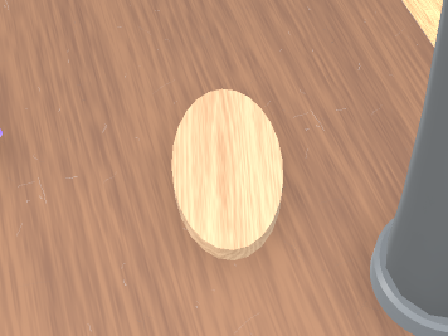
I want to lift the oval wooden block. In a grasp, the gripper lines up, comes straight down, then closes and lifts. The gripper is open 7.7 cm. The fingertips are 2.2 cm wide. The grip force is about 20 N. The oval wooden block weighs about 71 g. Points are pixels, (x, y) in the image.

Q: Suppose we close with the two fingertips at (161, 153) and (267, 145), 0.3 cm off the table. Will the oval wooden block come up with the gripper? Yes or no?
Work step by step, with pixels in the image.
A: Way in: a finger hits the oval wooden block at (270, 147).
Answer: No
